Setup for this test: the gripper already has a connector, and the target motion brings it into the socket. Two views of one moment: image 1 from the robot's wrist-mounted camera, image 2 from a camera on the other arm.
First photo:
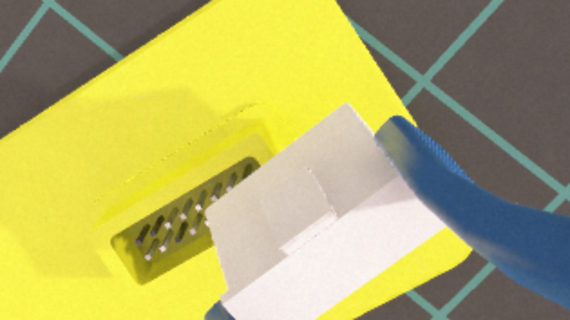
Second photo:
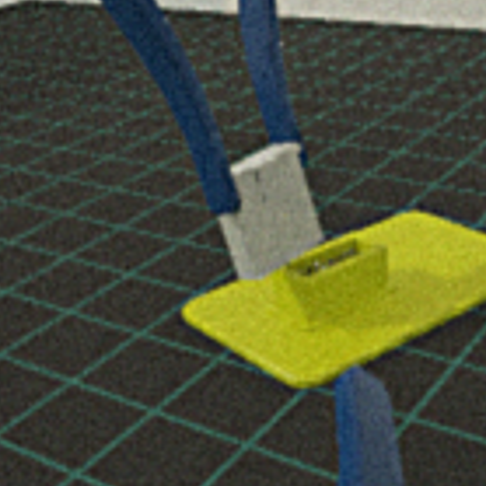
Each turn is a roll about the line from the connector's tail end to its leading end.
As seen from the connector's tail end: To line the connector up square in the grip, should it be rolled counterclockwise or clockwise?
counterclockwise
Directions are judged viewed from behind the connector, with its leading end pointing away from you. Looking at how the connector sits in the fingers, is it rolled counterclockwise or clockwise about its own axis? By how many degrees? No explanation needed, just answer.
clockwise, 11 degrees
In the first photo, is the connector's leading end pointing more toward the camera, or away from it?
away
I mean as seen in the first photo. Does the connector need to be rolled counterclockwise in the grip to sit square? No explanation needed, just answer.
yes
